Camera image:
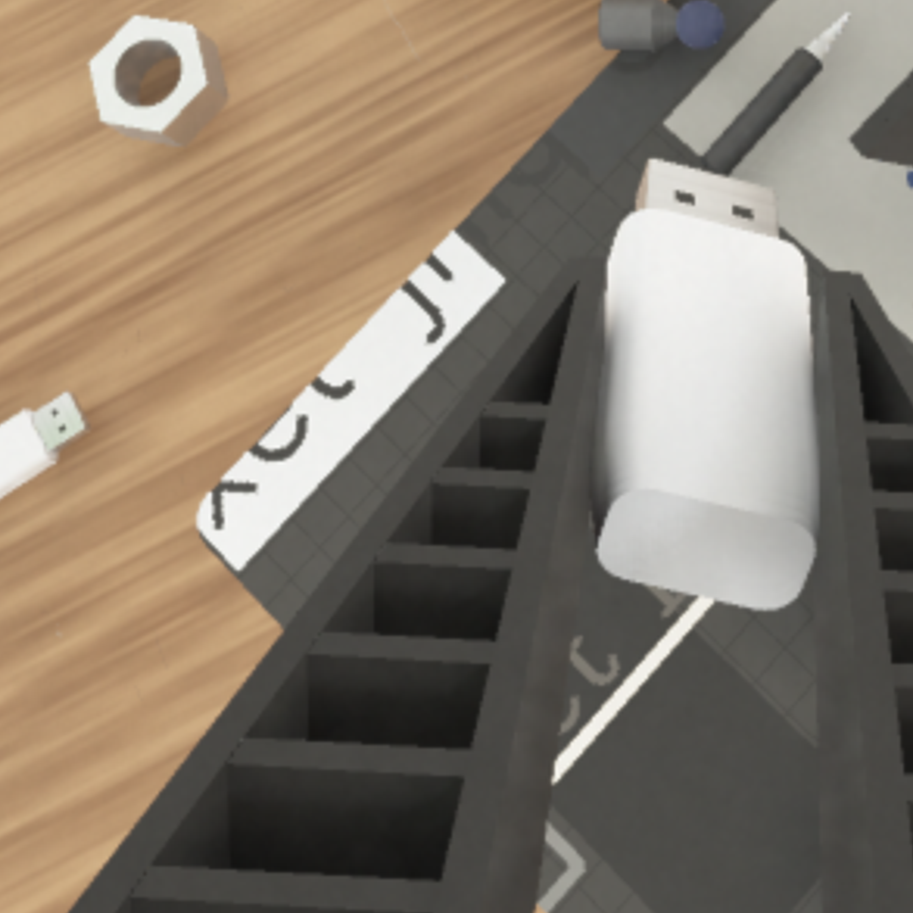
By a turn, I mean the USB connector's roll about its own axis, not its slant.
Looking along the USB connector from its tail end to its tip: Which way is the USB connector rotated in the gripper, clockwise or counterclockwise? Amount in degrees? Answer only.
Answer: clockwise, 14°
